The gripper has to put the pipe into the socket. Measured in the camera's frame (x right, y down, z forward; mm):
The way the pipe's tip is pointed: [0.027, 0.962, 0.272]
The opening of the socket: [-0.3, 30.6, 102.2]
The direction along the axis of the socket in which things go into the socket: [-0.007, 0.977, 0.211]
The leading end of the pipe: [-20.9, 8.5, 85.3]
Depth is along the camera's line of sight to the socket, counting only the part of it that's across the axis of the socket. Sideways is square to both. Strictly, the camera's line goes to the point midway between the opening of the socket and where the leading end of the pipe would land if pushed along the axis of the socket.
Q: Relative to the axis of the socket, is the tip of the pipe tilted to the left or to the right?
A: Right
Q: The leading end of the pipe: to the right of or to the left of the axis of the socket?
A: Left
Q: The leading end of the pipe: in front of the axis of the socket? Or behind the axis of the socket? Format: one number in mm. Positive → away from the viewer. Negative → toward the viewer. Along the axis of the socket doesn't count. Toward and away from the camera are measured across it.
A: -9.3
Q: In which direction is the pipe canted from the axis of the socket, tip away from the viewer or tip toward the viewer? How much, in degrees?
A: 3.3 deg away
